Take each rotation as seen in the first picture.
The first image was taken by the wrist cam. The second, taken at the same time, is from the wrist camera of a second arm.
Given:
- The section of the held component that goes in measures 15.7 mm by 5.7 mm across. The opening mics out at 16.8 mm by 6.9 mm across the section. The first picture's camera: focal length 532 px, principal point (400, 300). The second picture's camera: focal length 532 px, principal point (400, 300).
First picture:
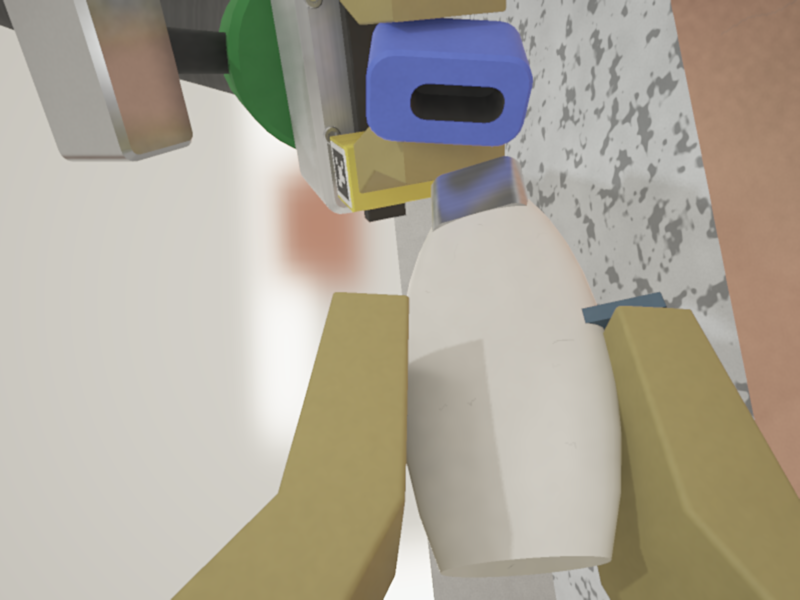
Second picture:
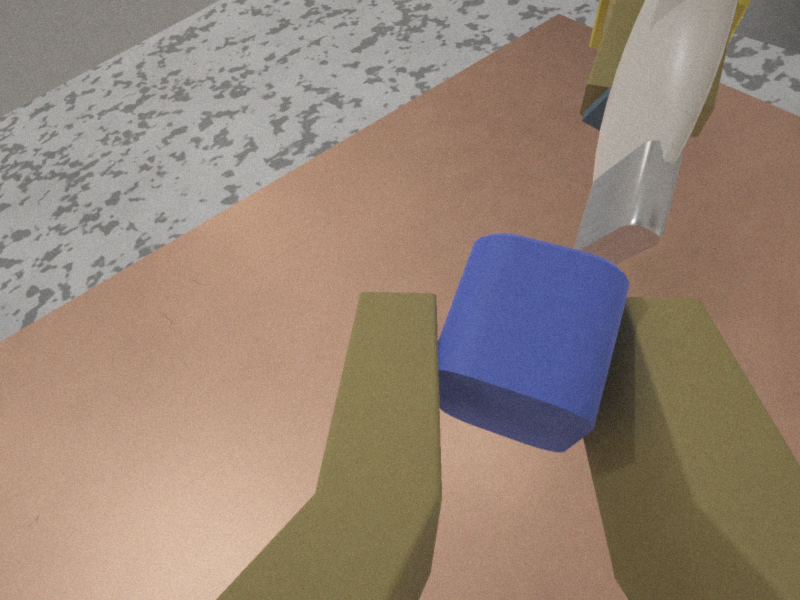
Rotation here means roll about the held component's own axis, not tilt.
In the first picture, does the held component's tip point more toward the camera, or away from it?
Away
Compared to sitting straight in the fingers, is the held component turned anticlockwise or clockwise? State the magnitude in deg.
24° anticlockwise
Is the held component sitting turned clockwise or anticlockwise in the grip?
Anticlockwise
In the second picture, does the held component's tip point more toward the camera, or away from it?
Toward
